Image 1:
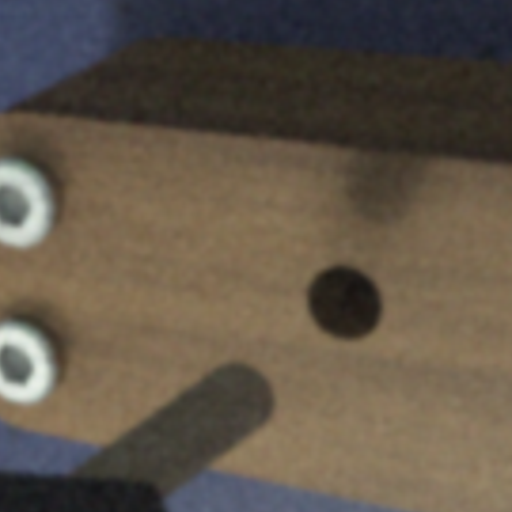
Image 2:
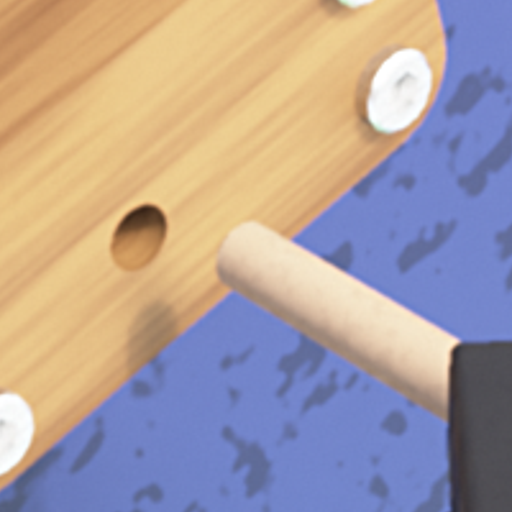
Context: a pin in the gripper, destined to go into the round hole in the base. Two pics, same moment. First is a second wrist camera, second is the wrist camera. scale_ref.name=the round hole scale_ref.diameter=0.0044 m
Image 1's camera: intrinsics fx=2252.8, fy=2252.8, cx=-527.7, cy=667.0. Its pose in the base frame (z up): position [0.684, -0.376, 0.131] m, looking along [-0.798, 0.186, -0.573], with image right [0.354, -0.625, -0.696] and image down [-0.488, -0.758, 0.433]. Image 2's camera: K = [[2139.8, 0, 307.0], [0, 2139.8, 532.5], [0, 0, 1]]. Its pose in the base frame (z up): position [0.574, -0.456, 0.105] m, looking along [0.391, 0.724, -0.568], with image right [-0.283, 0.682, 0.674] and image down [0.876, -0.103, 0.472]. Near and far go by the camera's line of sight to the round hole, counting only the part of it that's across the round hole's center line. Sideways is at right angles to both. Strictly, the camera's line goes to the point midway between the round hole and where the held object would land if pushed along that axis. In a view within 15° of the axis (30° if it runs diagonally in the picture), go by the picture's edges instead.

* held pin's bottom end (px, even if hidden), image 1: (243, 393)
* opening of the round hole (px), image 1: (344, 303)
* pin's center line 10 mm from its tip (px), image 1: (147, 464)
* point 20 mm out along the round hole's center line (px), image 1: (156, 437)
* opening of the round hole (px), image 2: (139, 237)
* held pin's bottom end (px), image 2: (237, 251)
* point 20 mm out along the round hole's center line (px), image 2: (368, 381)
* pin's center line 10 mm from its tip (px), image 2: (357, 324)
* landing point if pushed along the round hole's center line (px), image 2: (144, 195)
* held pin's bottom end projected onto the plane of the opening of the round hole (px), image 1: (318, 339)

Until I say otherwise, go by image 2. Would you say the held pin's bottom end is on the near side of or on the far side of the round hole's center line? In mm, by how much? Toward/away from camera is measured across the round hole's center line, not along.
1.5 mm to the near side

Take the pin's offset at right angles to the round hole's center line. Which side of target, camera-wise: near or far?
Near.

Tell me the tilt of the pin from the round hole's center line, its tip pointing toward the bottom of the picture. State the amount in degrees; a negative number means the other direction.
0

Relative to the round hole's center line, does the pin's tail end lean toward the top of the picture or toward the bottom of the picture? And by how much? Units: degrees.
0°

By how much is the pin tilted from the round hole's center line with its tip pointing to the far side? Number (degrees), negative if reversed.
0

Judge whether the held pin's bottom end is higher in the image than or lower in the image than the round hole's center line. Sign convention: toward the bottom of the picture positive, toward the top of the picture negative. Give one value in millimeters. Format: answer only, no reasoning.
-2.3

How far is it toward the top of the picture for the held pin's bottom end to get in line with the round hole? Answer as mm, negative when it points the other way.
-2.3

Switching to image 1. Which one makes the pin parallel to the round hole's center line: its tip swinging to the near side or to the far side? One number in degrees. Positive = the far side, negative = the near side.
0

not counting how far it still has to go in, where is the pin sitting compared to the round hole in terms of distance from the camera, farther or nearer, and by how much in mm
farther, 2.7 mm

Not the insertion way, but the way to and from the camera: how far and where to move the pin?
2.7 mm closer to the camera
